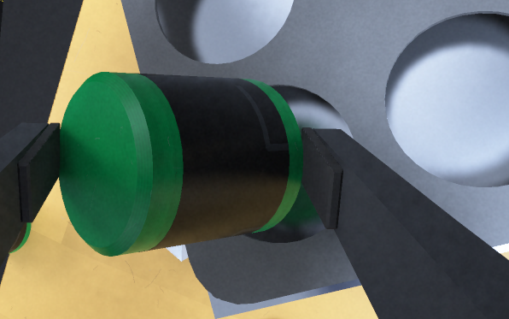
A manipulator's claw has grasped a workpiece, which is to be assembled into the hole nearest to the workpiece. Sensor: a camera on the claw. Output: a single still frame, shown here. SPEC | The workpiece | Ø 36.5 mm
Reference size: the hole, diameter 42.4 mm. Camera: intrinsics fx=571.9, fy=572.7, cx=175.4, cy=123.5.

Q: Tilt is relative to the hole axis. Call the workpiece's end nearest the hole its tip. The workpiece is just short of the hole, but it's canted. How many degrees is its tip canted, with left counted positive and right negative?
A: -31.5°

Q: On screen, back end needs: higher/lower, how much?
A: Higher, 4.9°

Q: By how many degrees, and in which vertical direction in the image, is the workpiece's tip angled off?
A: 4.9° up

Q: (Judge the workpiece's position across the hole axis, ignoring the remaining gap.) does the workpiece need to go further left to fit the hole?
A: no

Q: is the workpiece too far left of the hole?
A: yes

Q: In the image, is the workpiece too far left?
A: Yes

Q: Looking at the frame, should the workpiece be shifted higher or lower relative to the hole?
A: Lower

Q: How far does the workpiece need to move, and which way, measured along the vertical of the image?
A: 0.9 mm toward the bottom
